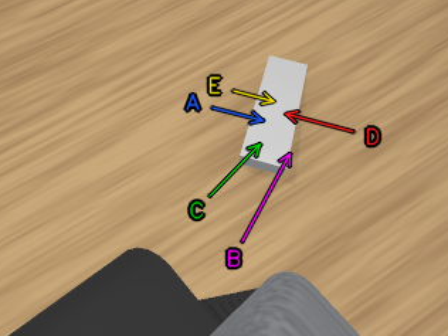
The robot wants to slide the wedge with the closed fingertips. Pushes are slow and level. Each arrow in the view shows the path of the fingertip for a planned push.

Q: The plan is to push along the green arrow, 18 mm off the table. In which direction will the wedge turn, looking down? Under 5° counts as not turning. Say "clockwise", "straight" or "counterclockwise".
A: straight
